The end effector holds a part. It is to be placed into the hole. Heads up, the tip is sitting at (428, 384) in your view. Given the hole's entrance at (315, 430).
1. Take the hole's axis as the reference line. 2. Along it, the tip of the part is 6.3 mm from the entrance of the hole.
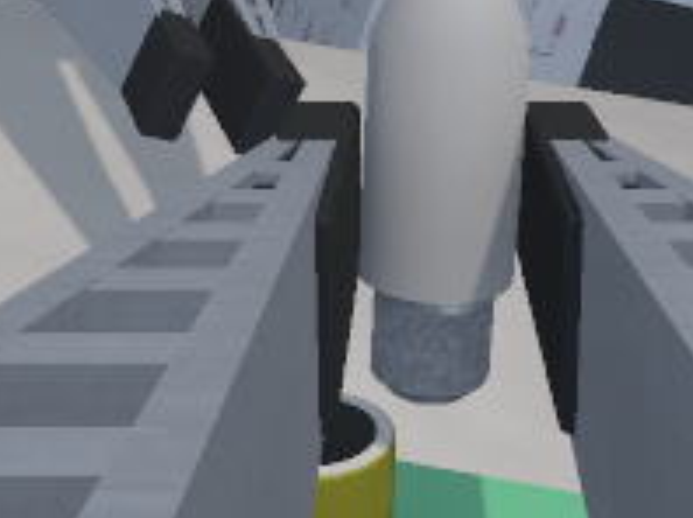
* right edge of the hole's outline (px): (377, 430)
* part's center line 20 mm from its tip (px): (438, 223)
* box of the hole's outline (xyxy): [252, 399, 377, 466]
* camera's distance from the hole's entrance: 13.0 cm
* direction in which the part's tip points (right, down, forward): [-0.06, 0.98, 0.18]
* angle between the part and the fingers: 92°
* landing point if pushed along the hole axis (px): (427, 432)
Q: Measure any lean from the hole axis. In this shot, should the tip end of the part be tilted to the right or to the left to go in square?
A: It should be tilted to the right.
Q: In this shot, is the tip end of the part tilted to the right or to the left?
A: It's tilted to the left.
